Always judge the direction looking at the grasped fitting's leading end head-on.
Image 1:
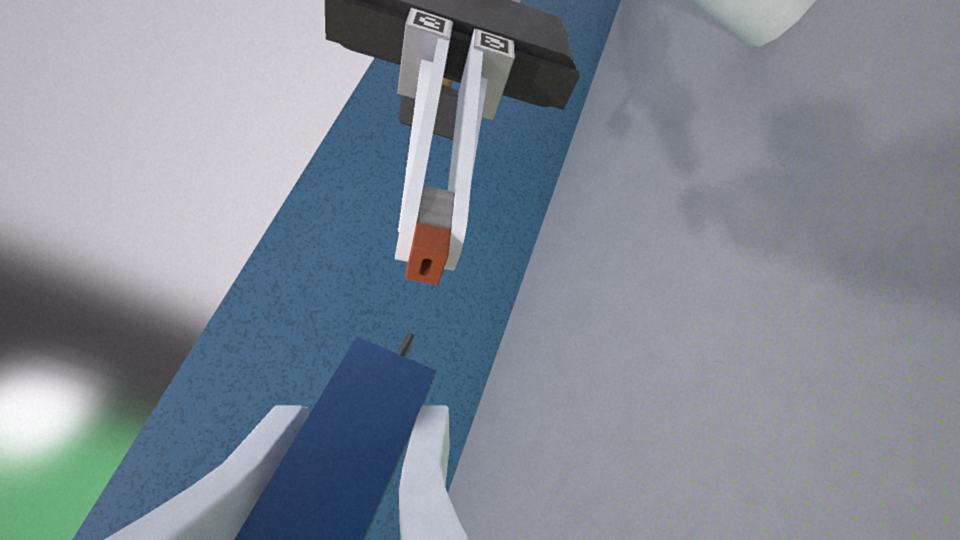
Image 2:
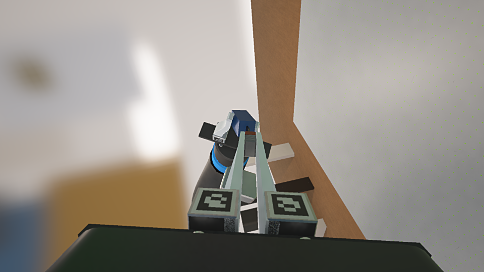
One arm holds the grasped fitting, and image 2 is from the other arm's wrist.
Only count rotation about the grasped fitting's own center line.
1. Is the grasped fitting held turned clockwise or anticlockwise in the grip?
Anticlockwise
